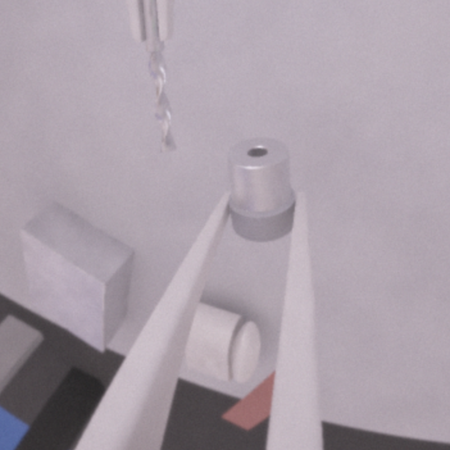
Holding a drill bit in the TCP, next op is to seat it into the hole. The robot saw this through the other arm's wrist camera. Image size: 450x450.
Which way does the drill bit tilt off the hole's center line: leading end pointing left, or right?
Left
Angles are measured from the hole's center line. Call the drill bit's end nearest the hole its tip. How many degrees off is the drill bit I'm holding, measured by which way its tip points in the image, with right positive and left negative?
-2°
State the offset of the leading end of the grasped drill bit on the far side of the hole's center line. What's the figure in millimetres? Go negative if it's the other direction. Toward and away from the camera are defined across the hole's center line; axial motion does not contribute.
11.1
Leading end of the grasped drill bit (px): (168, 150)
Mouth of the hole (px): (257, 151)
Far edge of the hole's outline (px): (255, 146)
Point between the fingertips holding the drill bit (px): (153, 40)
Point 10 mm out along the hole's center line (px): (255, 124)
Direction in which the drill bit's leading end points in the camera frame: [-0.04, 0.84, 0.55]
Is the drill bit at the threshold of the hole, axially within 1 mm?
Yes
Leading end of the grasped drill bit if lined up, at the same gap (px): (257, 150)
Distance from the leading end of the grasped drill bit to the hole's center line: 32.9 mm
